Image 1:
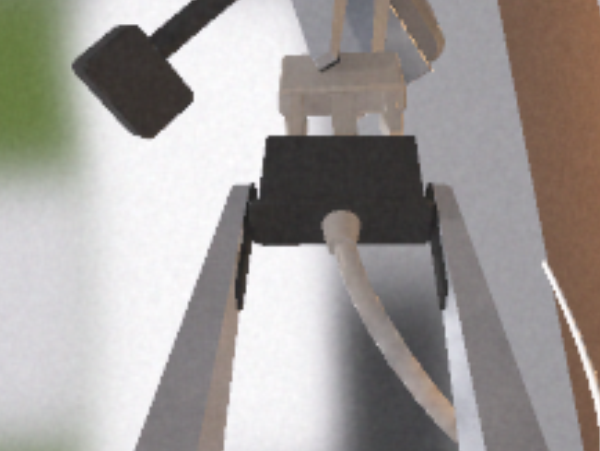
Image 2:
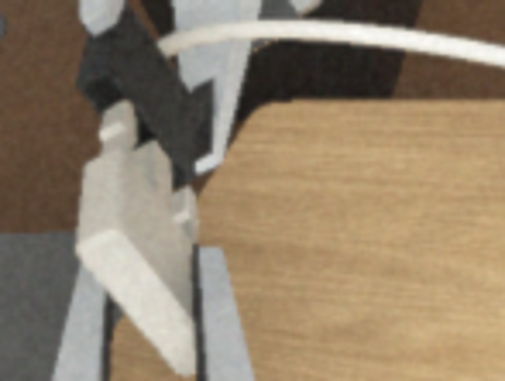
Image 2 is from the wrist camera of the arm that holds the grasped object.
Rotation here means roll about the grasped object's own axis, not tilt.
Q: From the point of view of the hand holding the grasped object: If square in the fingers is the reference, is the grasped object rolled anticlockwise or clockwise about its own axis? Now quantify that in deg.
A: 31° anticlockwise
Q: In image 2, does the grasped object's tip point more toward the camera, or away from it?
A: away
